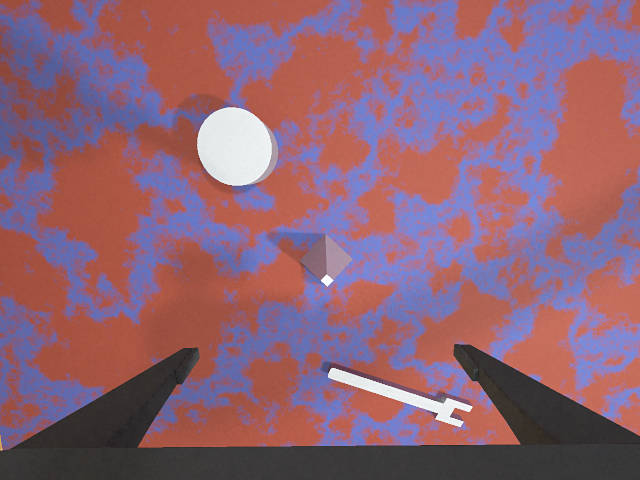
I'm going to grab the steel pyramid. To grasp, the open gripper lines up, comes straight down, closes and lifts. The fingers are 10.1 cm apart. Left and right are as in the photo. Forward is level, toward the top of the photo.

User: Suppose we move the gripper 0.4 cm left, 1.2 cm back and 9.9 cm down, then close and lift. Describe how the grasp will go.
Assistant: The fingers miss it, and close on air.

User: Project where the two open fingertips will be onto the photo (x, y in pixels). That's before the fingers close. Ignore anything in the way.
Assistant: (253, 284) and (385, 282)

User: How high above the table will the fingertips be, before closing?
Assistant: 5.6 cm

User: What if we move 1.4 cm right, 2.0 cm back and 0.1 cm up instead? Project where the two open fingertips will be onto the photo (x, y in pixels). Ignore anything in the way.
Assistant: (237, 397) and (482, 394)

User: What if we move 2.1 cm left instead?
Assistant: (147, 351) and (400, 348)
